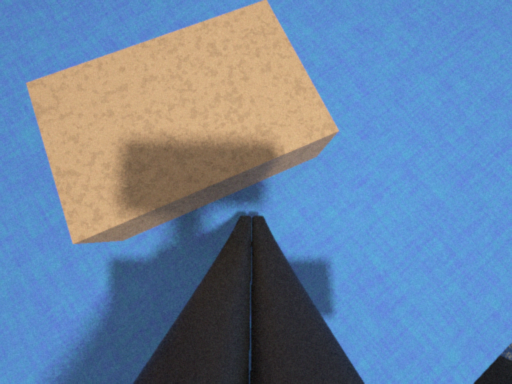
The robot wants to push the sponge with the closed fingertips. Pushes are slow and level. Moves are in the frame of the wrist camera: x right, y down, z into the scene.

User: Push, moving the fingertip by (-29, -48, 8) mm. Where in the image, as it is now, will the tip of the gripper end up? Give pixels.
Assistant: (195, 131)

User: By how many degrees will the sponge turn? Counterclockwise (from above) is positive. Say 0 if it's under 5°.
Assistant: 0

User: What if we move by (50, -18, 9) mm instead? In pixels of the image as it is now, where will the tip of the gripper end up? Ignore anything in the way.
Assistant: (350, 190)
